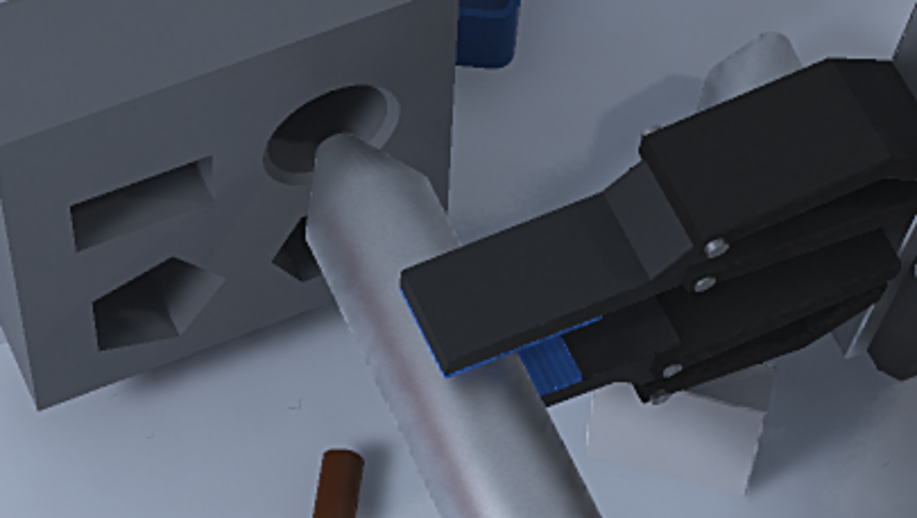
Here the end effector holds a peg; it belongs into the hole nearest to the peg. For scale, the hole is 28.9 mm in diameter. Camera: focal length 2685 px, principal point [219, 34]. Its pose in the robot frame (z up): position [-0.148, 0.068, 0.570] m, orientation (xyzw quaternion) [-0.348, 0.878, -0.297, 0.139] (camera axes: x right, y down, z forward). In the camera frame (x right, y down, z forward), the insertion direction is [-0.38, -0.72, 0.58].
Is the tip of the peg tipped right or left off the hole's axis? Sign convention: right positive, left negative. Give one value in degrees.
2
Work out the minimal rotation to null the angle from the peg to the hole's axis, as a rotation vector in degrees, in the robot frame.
[3, 7, 0]
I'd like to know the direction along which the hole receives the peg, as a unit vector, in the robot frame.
[0.92, -0.40, 0.00]
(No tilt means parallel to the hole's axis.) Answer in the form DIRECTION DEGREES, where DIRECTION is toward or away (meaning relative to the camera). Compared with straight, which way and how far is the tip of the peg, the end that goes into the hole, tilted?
toward 7
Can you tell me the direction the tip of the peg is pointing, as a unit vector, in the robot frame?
[0.91, -0.40, 0.13]
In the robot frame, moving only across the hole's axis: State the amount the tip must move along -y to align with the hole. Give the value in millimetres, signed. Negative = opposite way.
3.2
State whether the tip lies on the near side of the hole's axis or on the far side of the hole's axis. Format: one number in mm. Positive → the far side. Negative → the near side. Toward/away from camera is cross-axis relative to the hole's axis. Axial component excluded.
-11.4
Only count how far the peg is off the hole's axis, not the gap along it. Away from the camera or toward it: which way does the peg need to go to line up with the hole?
away
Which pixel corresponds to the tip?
[334, 144]
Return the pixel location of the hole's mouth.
[331, 136]
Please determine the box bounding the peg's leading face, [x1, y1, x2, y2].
[316, 132, 353, 156]
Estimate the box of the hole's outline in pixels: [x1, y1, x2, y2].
[271, 91, 390, 179]
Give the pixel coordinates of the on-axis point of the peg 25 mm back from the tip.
[382, 241]
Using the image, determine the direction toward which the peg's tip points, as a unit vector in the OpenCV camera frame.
[-0.38, -0.79, 0.48]
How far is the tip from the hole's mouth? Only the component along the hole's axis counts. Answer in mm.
9.5 mm
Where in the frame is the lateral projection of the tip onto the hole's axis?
[349, 168]
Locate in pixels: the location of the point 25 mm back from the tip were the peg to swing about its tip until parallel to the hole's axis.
[383, 233]
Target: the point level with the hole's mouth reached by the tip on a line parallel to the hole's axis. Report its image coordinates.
[316, 111]
